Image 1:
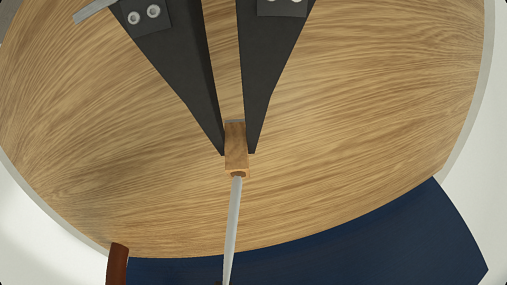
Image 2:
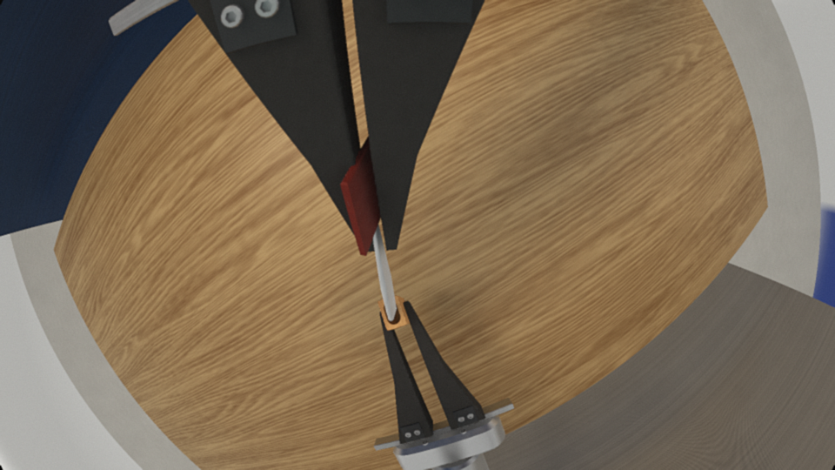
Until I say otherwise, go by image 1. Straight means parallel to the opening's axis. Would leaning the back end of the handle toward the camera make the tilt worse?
No
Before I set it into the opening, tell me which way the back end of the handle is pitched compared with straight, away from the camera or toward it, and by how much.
Away from the camera by 17°
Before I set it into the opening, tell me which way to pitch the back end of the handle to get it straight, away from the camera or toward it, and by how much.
Toward the camera by 17°
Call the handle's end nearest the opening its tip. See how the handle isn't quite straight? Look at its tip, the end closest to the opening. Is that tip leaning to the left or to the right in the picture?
Right
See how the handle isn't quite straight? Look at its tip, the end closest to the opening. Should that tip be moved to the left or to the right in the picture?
Left
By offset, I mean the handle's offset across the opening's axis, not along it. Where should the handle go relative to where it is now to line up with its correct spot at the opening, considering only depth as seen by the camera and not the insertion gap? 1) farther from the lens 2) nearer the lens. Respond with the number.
1
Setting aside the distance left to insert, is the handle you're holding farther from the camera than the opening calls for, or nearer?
Nearer
